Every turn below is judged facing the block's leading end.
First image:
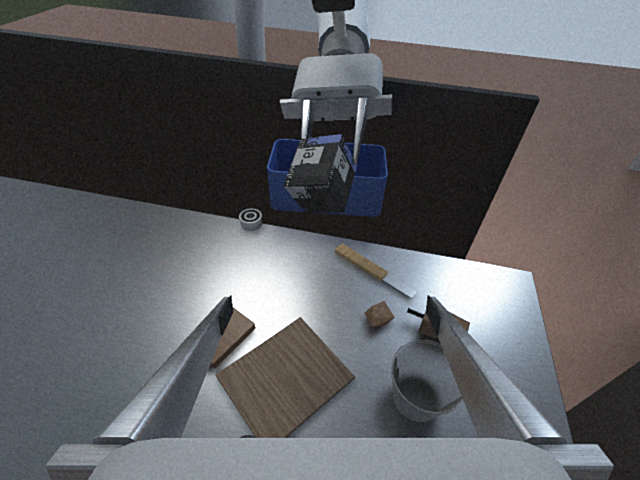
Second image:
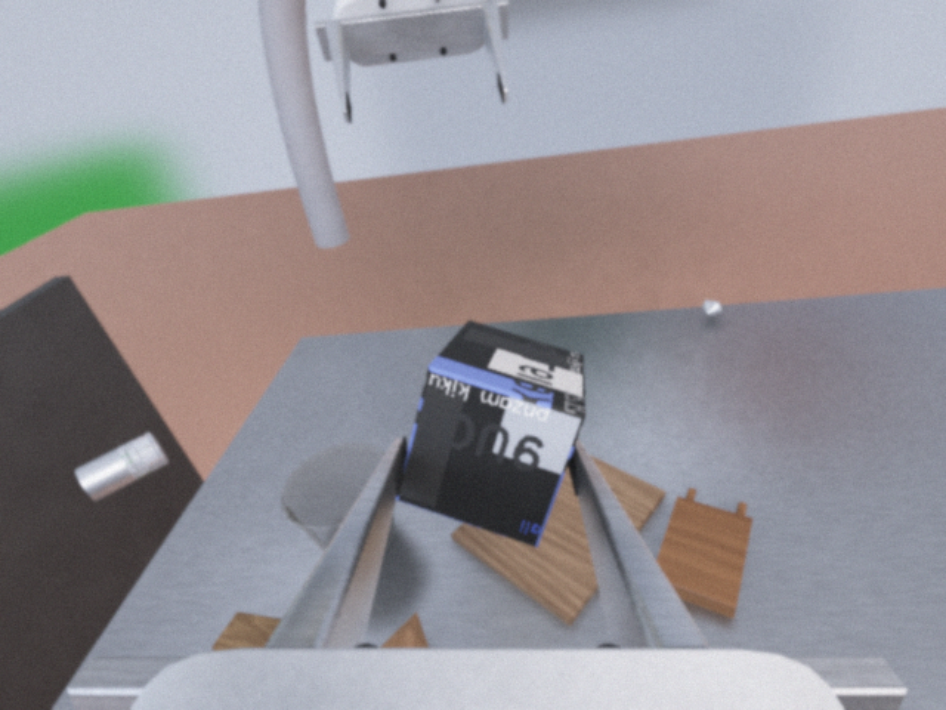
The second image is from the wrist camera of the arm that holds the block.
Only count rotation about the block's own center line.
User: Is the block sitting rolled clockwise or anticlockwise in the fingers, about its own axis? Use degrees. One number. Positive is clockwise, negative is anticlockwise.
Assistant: -15

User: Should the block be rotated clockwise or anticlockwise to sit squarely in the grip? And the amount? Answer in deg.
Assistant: clockwise, 15°
